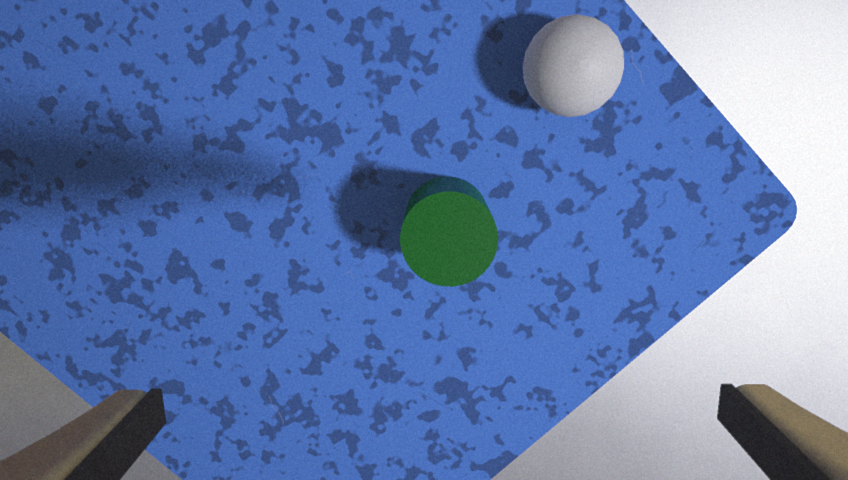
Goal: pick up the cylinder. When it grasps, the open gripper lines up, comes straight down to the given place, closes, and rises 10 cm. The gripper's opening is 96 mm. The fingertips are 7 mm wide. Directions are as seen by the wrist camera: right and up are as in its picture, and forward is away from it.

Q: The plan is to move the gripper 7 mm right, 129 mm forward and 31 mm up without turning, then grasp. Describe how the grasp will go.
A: It's held firmly, and lifts cleanly.

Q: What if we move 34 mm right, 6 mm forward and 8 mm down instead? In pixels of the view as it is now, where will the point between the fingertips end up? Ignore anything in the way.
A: (622, 438)

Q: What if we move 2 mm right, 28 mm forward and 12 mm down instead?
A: (445, 422)
